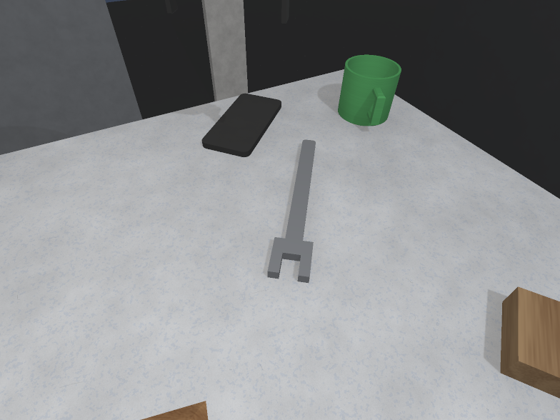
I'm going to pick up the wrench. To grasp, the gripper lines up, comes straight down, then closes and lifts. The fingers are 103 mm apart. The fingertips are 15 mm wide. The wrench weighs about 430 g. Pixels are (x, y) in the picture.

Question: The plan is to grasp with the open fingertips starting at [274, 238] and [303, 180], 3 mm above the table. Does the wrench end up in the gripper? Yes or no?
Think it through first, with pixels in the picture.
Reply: Way in: a finger hits the wrench at [309, 175].
Answer: No
